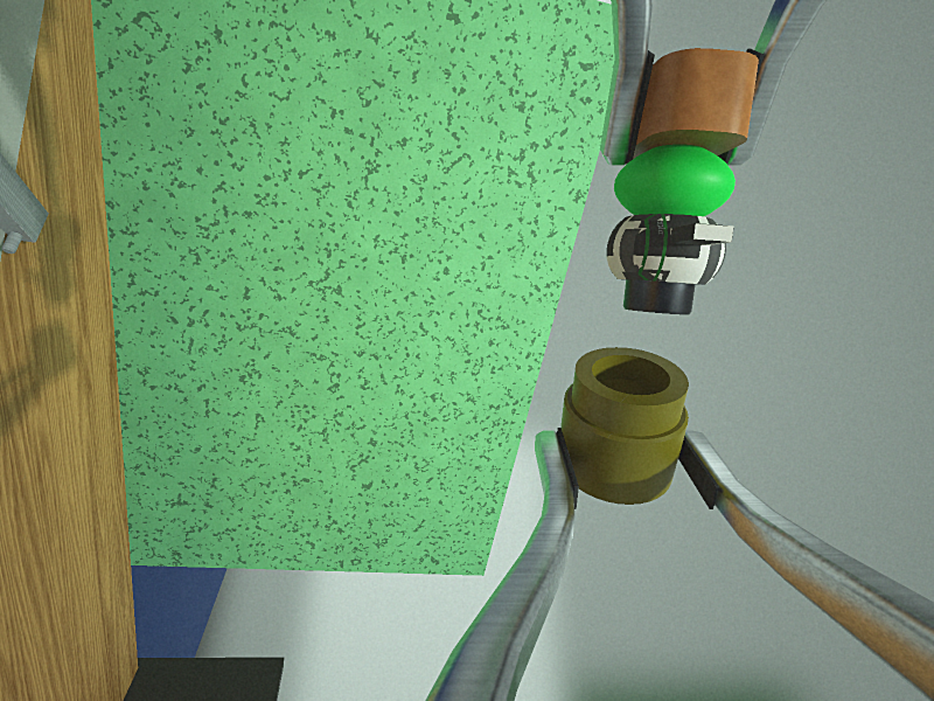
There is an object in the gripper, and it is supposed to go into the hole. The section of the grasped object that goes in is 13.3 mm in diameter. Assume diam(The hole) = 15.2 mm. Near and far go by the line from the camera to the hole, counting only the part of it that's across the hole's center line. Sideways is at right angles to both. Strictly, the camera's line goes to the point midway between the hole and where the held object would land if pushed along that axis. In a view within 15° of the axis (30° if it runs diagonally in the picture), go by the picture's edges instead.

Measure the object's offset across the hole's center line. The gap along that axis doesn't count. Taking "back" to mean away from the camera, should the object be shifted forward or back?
forward
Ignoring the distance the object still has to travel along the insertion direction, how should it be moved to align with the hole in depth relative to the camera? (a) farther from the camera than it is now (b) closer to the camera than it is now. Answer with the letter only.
b
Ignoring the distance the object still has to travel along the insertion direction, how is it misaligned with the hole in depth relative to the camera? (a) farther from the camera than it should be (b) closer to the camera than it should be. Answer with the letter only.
a
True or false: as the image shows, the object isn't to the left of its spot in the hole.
True
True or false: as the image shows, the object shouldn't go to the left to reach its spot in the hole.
False
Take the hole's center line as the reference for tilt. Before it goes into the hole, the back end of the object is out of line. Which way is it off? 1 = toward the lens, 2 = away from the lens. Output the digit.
2
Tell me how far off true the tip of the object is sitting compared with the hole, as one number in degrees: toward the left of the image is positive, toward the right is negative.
-4°
